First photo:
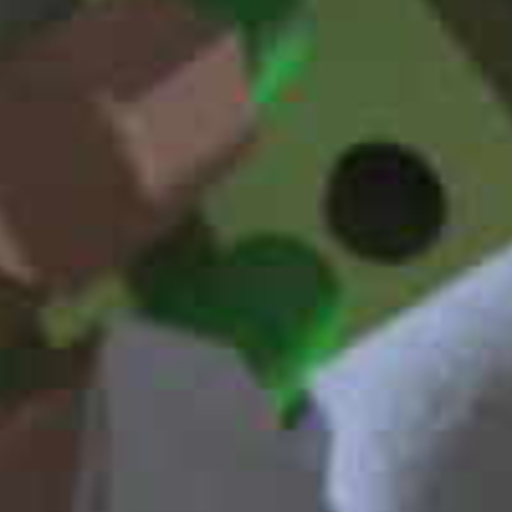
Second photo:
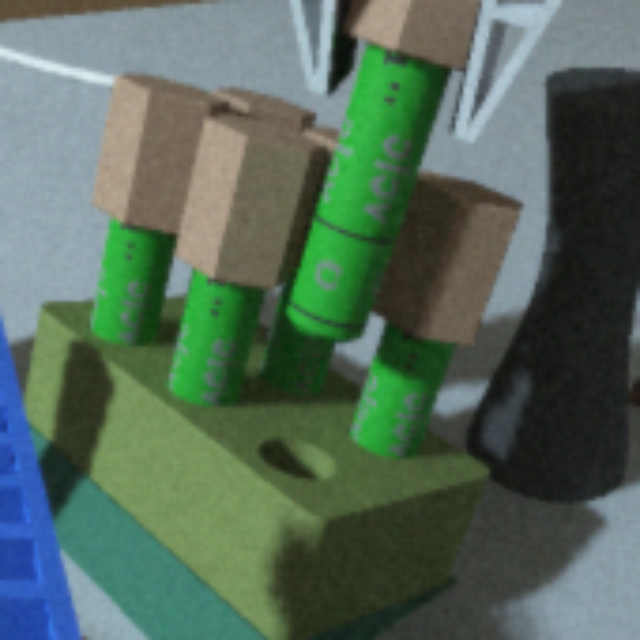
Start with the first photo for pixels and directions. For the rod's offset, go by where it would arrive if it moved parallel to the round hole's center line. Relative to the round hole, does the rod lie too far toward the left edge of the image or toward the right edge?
It lies too far toward the left edge.

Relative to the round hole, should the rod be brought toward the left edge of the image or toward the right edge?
It should be brought toward the right edge.

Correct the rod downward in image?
No

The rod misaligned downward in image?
Yes
